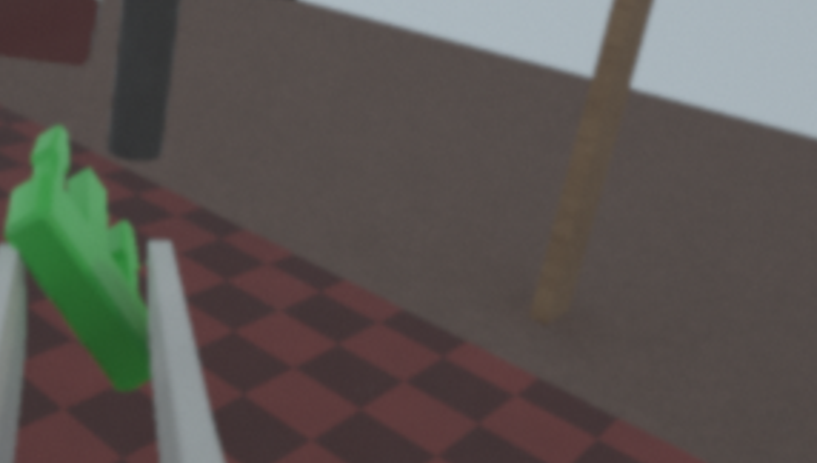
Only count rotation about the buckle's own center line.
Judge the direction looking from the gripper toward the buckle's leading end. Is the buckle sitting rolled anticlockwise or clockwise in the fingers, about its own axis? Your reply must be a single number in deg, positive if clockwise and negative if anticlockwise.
-31

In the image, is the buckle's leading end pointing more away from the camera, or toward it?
Away
